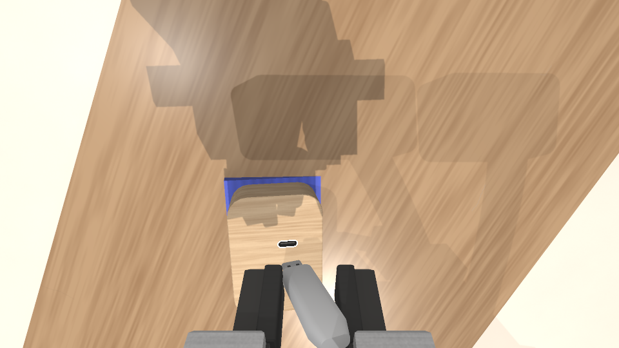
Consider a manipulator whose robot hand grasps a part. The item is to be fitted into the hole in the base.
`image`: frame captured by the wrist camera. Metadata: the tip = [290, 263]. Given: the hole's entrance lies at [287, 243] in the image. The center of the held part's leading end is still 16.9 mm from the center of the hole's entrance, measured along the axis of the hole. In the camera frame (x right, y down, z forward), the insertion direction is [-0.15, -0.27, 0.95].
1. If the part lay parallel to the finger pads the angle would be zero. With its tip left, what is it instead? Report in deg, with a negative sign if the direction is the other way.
20

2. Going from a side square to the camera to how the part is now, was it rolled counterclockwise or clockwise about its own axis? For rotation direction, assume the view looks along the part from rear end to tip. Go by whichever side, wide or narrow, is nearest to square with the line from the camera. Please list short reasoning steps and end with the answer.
Across its tip, its midline runs from [281, 265] to [300, 262]
Square to the camera, that would run from [282, 269] to [299, 258]
So it's rolled about 24° clockwise
Answer: Clockwise

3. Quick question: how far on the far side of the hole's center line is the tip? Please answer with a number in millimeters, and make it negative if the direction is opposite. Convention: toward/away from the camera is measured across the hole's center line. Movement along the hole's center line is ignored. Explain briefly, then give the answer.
Tip at [290, 263], hole at [287, 243]
Gap along the axis ≈ 16.9 mm
Pushed straight in, it lands at [287, 243]
Its miss has a component of 0.1 px towards the camera
Scale that way ≈ 1.93 px/mm
Offset = 0.1 / 1.93 = 0.1 mm
Answer: -0.1

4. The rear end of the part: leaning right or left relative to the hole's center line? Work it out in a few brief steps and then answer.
Tip at [290, 263]
30 mm back along its center line: [317, 311]
If it were straight, that would be at [299, 316]
The difference has a component of 19.1 px right
At about 3.16 px/mm, that's 19.1 / 3.16 = 6.0 mm
Its rear end leans asin(6.0 / 30) = 12° that way, so its tip points left
Answer: Right

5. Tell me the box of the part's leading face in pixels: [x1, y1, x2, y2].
[281, 259, 300, 267]

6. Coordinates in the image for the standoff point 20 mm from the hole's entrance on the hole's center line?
[291, 268]

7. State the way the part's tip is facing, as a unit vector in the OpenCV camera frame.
[-0.34, -0.24, 0.91]

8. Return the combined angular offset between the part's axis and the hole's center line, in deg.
12°
